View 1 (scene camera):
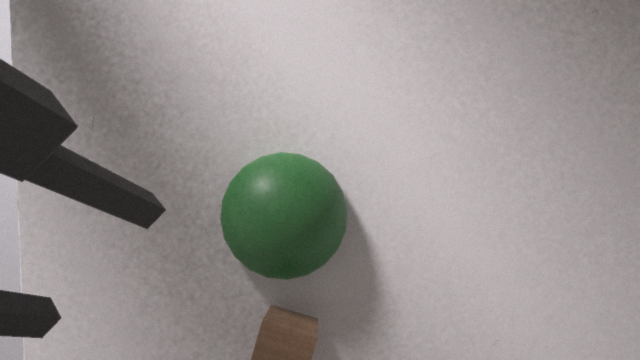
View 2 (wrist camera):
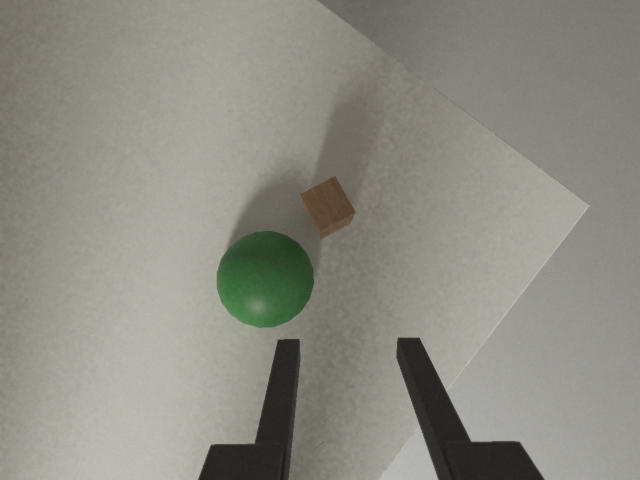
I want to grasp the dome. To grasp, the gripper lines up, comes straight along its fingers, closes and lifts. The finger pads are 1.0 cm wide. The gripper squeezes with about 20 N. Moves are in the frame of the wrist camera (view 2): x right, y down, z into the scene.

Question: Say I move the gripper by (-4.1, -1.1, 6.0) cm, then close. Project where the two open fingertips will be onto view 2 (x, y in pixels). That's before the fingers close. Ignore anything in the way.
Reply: (242, 298) and (309, 297)

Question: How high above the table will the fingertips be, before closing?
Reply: 3.4 cm

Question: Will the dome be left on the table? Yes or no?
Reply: Yes

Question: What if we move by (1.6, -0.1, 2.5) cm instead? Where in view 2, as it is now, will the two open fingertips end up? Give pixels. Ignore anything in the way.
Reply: (334, 328) and (415, 327)

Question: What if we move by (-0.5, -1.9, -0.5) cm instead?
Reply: (288, 306) and (387, 305)
